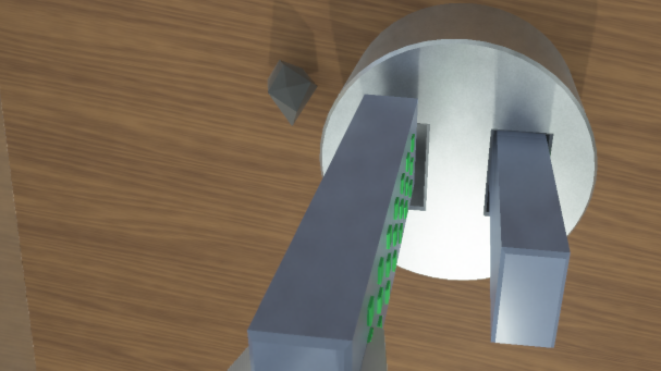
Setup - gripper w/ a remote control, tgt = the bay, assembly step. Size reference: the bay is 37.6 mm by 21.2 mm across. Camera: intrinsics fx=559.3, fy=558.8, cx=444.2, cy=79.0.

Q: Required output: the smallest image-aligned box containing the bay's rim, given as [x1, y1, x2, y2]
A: [371, 122, 426, 208]

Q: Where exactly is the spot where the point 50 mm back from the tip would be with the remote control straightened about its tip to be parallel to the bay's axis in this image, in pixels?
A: [362, 224]

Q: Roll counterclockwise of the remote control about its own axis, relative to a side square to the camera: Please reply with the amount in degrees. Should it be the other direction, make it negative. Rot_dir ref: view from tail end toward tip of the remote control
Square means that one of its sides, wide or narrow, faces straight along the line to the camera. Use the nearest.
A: 15

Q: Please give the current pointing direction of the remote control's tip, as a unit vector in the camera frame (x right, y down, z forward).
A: [0.07, -0.38, 0.92]

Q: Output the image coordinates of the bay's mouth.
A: [398, 166]

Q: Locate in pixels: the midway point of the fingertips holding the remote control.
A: [329, 332]

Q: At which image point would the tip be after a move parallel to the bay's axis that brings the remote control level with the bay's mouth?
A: [396, 122]

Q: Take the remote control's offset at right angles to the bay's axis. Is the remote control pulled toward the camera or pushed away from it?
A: pulled

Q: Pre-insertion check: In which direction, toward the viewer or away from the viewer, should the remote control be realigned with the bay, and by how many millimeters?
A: Away from the viewer, 18.6 mm

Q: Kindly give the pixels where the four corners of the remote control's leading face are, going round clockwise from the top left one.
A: [368, 96], [414, 100], [411, 179], [367, 175]

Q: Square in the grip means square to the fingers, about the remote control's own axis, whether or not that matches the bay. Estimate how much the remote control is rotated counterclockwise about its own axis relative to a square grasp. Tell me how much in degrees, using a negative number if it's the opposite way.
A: 0

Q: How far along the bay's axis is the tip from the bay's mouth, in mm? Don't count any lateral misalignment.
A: 13.2 mm

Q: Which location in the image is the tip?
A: [390, 139]
